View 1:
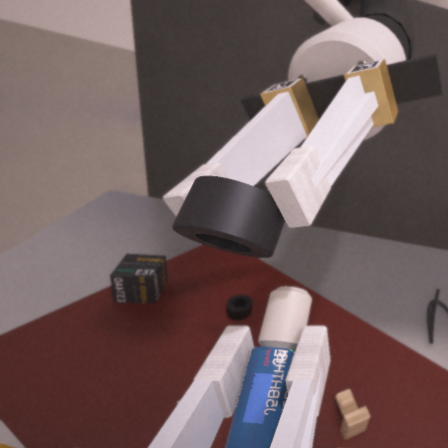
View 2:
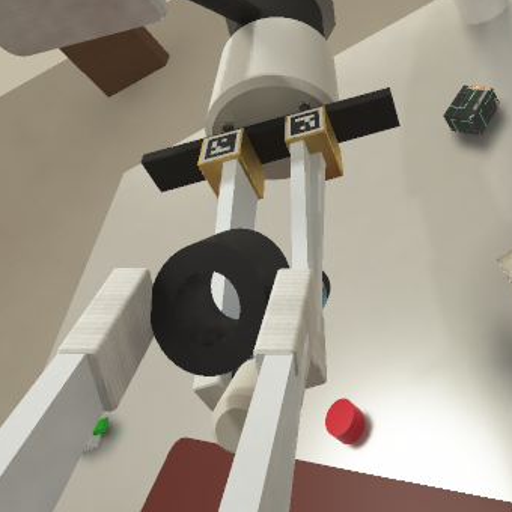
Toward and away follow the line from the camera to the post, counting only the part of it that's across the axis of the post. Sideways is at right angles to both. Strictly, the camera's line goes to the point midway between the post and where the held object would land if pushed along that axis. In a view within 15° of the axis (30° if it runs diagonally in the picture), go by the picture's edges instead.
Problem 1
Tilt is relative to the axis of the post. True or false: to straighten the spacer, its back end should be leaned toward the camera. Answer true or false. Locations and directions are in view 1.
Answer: false
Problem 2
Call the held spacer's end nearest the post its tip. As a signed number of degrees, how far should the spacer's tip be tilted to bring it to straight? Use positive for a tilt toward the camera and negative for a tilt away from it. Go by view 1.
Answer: +10°
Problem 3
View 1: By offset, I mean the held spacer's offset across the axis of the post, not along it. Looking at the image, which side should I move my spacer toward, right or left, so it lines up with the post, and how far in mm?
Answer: Right, 23.0 mm
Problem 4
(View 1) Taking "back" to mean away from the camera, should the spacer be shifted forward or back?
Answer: back
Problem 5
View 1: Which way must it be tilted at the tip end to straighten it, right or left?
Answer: right
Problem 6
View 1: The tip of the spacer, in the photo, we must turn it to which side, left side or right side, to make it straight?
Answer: right
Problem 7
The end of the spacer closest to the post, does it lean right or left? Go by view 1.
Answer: It leans left.
